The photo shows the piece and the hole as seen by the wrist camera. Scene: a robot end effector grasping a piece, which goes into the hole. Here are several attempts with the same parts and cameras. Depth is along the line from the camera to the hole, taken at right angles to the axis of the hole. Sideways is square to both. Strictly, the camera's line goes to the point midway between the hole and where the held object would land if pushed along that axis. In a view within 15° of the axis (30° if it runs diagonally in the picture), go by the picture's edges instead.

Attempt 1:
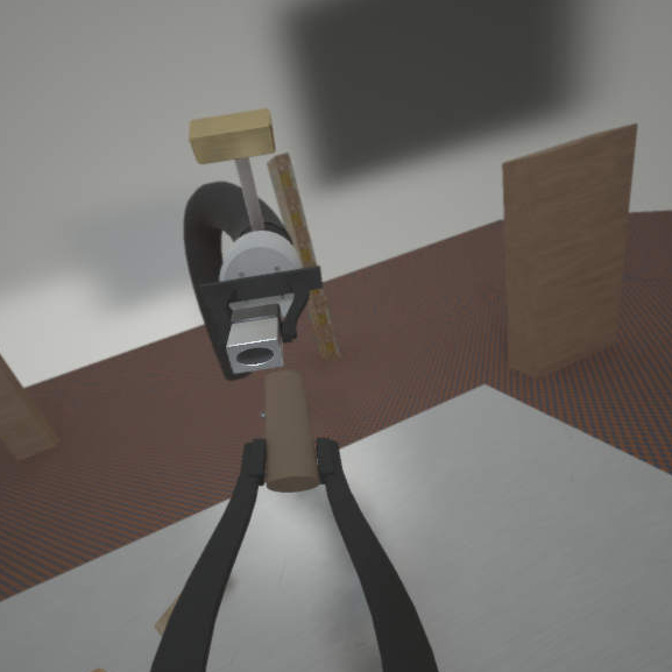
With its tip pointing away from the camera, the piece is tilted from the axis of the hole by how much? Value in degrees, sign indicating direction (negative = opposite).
-1
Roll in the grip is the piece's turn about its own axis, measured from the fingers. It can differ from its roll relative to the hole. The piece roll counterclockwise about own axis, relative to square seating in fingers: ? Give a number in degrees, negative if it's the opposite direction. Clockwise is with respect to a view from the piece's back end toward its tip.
0

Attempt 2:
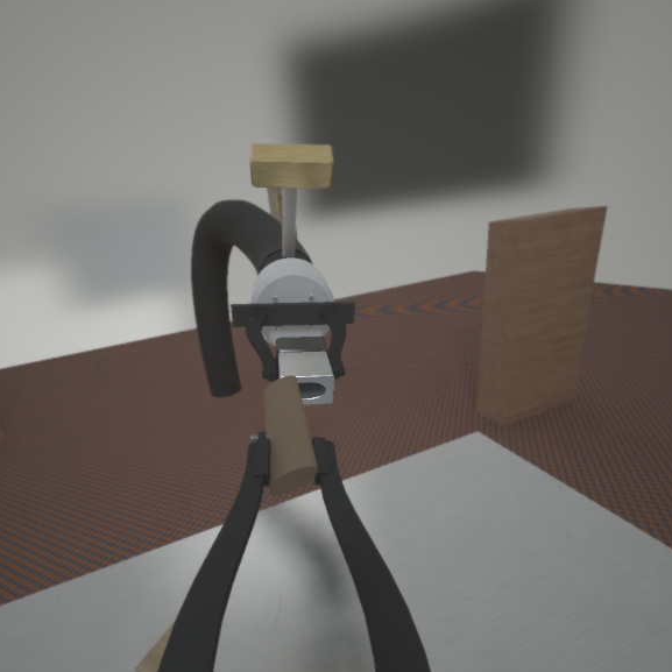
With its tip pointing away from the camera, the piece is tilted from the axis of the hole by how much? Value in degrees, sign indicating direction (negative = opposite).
2
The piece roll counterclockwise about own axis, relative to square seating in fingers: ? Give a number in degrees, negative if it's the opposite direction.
29
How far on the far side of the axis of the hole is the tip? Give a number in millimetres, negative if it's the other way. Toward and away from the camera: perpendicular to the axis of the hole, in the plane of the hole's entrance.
-8.9

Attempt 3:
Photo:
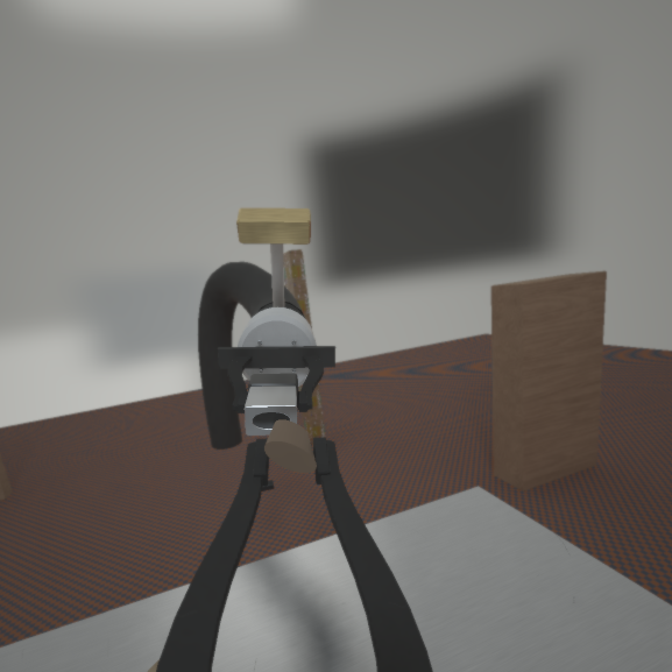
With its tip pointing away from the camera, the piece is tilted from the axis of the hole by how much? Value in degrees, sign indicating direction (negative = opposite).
21
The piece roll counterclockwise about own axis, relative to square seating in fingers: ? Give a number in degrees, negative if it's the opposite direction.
-25
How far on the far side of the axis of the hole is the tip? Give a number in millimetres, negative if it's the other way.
-0.8

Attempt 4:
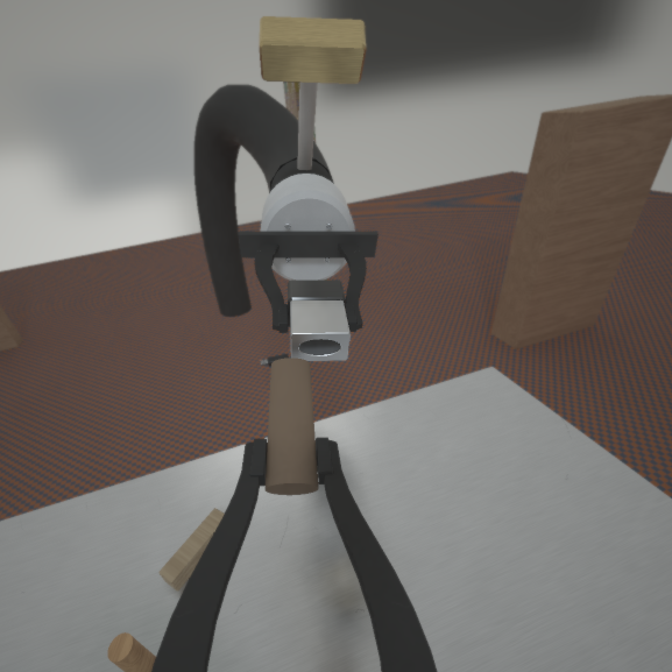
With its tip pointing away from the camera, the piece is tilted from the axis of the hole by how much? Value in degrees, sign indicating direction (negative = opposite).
1
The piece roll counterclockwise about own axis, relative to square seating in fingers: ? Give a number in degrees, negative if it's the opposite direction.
0
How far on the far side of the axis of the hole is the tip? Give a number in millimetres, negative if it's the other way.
5.4

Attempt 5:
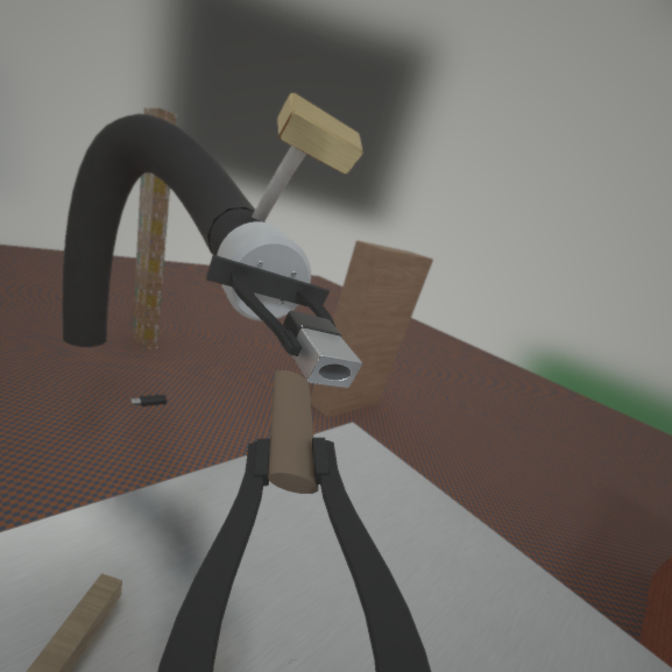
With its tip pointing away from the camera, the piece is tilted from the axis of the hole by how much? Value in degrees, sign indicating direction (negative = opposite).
15
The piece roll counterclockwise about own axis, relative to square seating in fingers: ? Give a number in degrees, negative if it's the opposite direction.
-25
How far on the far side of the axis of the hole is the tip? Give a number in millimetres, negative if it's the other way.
-19.4

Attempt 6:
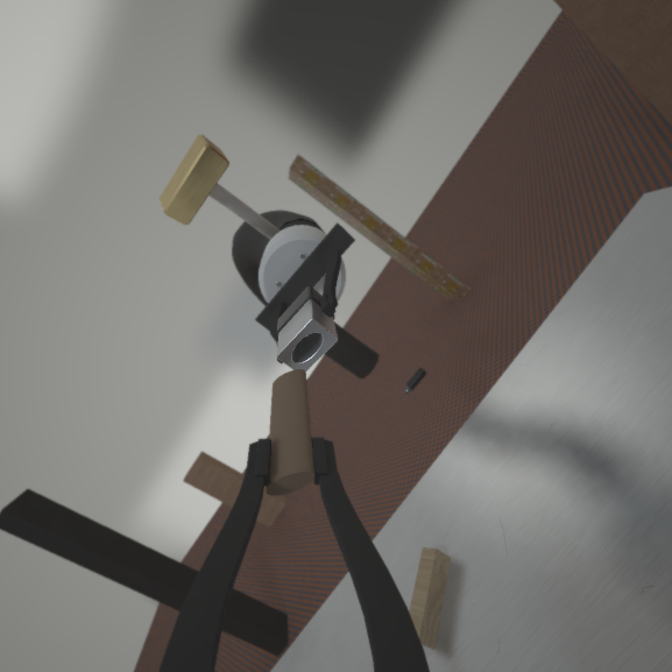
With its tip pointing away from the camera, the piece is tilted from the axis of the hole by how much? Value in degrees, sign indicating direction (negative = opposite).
-1
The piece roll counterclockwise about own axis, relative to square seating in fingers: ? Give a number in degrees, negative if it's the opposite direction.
29
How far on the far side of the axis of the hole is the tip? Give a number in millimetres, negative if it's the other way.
14.4
